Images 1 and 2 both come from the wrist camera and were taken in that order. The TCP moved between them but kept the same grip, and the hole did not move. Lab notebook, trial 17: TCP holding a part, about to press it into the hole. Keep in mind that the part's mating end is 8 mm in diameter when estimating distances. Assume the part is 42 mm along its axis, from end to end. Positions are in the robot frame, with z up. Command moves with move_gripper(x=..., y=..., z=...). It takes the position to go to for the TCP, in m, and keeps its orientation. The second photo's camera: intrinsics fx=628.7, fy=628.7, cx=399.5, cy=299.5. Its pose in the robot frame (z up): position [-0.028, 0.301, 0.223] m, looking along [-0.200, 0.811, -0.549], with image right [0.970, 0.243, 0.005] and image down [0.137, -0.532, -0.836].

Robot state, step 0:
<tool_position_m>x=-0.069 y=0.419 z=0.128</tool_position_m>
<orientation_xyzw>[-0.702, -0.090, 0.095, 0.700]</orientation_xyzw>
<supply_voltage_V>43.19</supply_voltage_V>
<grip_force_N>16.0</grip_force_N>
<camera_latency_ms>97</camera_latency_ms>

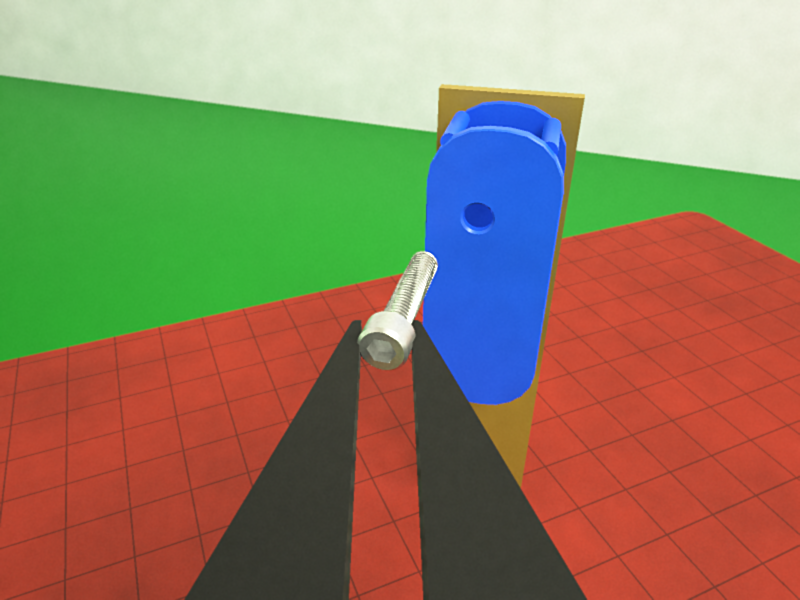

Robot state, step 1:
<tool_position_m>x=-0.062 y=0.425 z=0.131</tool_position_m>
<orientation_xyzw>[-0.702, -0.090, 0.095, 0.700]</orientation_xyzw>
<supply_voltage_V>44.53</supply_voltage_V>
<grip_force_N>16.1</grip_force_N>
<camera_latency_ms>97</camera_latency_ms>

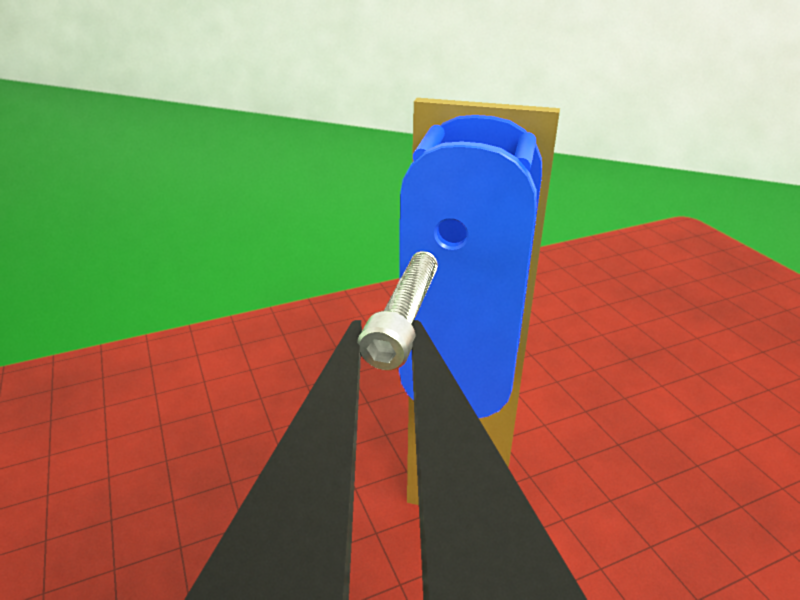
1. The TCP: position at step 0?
x=-0.069 y=0.419 z=0.128
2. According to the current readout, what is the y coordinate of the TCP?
0.425
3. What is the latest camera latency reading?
97 ms
